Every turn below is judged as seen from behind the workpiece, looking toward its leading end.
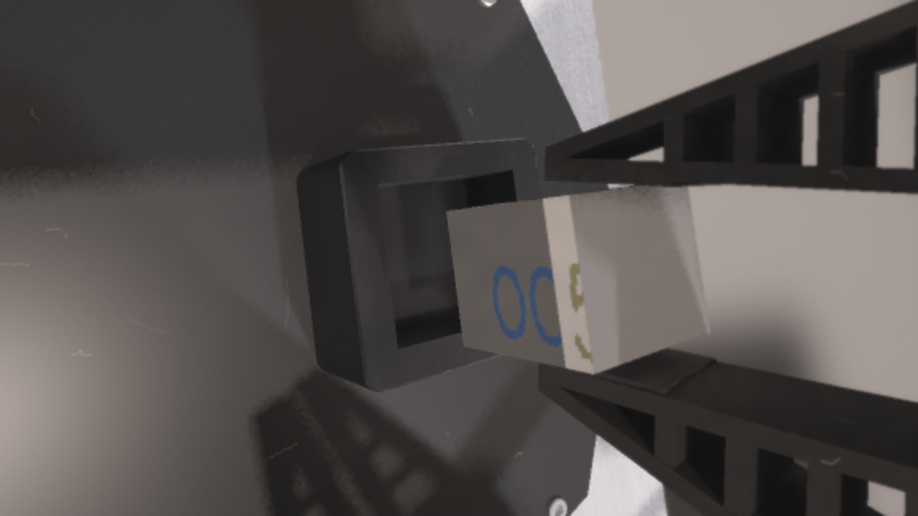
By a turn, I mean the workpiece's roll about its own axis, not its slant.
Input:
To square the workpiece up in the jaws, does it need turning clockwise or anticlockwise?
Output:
Clockwise
